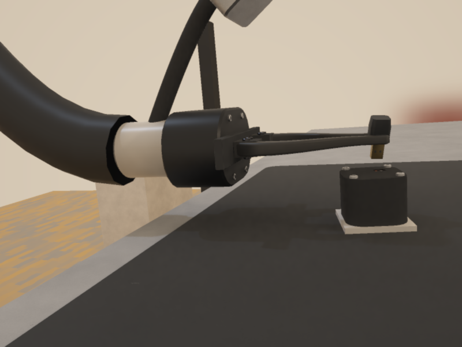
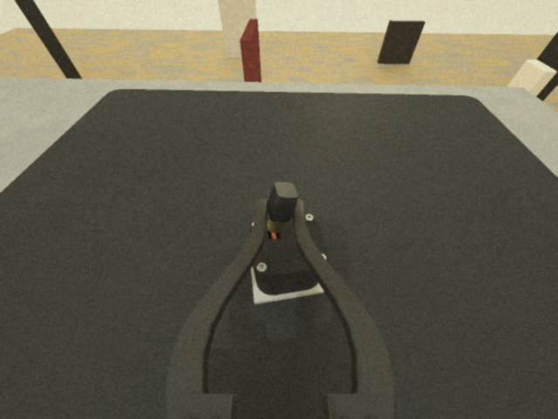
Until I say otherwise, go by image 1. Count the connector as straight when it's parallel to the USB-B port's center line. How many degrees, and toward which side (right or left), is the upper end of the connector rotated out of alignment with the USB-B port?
8° to the right

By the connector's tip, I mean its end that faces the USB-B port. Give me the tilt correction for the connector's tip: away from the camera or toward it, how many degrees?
Toward the camera, 13°

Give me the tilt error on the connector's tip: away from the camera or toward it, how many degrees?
Away from the camera, 13°

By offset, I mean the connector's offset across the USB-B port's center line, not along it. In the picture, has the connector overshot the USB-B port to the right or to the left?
It has overshot to the left.

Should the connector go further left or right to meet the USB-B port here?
right

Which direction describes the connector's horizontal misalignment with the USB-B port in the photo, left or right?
Left
